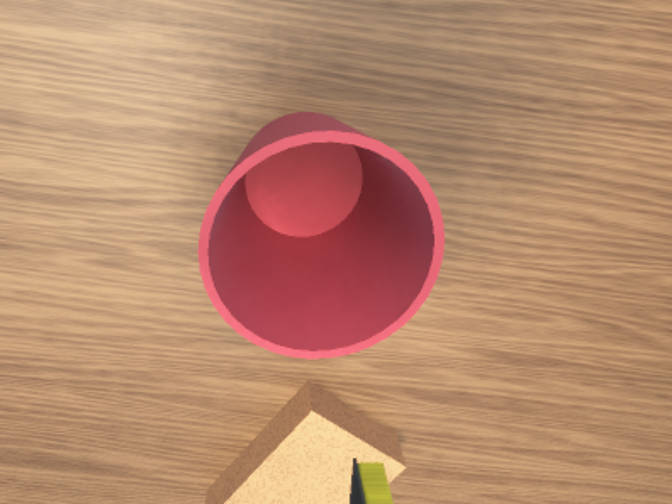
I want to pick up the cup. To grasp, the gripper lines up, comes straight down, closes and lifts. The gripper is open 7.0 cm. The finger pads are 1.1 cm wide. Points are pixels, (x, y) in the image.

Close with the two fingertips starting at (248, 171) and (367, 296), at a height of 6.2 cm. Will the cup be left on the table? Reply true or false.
true
